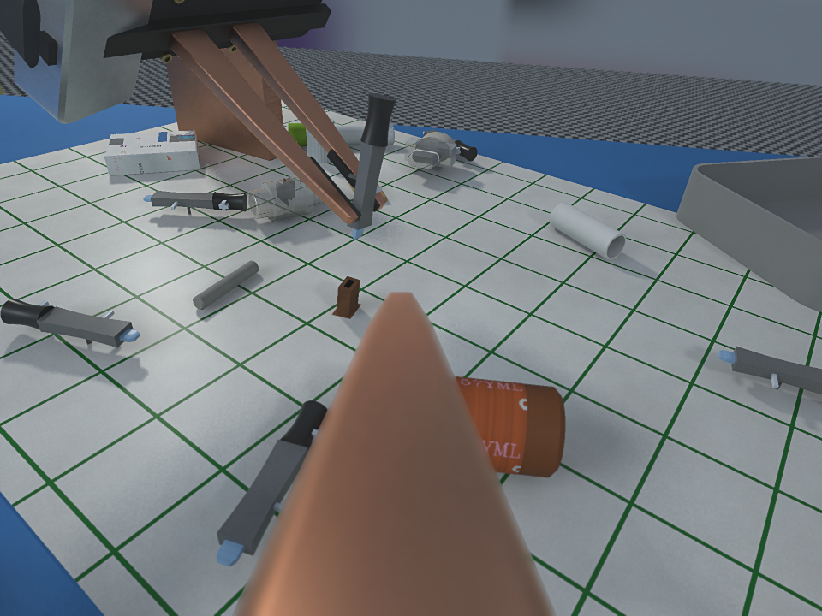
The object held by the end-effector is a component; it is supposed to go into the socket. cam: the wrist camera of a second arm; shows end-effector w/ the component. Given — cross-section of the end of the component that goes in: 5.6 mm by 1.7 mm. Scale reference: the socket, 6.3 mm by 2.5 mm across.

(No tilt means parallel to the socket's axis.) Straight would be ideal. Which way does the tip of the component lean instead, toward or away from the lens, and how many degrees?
Toward the lens, 7.9°
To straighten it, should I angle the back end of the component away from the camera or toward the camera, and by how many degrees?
Toward the camera, 7.9 degrees
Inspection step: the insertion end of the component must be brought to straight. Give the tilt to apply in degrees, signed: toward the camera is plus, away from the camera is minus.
-7.9°
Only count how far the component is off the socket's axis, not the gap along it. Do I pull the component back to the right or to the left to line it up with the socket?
left
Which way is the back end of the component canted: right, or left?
It's canted right.
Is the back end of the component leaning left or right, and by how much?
Right, 5.3°
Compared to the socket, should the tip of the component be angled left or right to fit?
Right.
